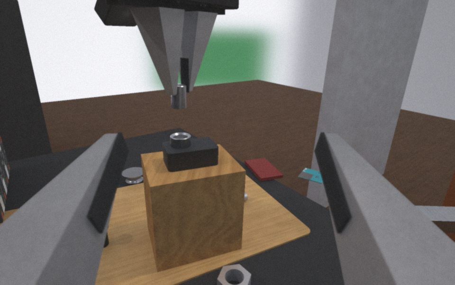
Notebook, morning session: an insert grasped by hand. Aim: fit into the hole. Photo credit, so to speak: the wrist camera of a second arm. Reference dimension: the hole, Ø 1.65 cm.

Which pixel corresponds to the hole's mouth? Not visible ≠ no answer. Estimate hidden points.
(180, 135)
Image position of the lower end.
(179, 107)
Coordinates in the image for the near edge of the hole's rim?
(180, 138)
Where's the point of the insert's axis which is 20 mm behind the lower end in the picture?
(178, 88)
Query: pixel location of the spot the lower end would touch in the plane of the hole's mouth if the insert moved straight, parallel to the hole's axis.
(180, 139)
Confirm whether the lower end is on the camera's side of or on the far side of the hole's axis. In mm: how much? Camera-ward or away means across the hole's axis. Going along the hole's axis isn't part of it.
Can't tell exactly from this view: probably between 14.0 mm to the camera's side and 0.0 mm. I'd look again from closer, or from another side.
